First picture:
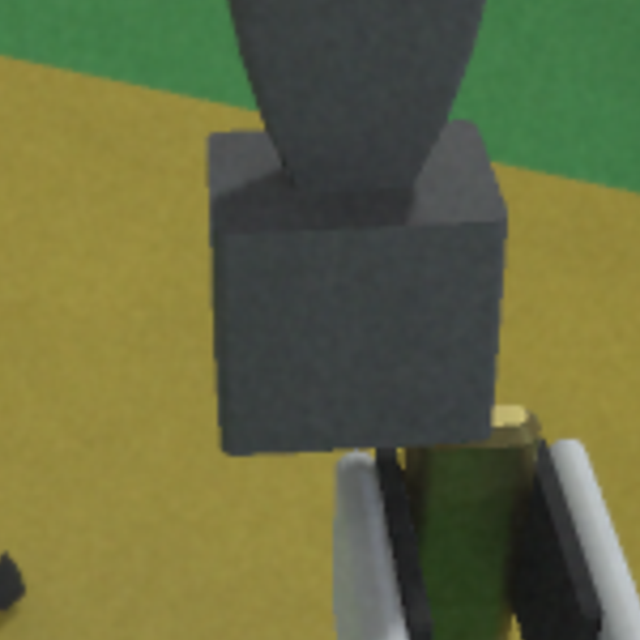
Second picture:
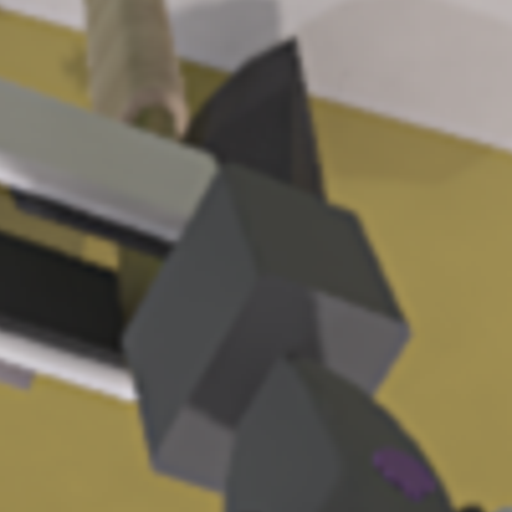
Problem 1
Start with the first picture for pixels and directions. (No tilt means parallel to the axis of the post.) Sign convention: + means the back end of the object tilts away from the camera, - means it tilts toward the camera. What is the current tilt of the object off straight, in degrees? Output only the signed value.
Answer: +4

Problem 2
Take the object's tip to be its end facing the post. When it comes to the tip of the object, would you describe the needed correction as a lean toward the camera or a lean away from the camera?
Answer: Away

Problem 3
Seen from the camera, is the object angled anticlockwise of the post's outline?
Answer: Yes

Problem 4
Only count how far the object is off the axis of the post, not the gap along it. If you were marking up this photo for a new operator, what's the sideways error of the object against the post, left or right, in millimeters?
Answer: Left, 10.5 mm

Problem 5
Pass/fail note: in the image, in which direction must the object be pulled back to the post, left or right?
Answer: Right
